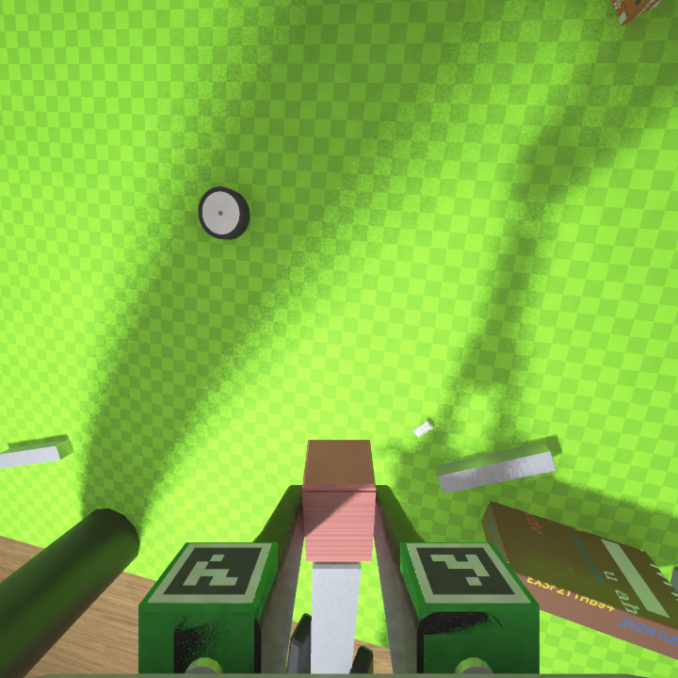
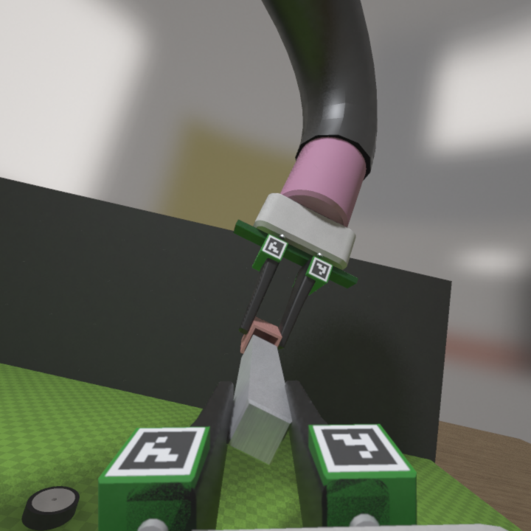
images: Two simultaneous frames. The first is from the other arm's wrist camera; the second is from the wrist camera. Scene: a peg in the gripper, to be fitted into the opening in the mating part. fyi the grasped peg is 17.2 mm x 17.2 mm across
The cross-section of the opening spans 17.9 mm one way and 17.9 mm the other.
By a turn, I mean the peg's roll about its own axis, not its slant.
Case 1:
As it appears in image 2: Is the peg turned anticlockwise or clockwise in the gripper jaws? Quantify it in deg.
clockwise, 27 deg
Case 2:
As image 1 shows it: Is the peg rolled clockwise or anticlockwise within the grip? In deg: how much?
anticlockwise, 27 deg
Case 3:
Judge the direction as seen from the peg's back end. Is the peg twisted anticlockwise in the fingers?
no
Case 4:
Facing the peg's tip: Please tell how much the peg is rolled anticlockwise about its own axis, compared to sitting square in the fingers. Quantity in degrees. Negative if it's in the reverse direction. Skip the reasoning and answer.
27
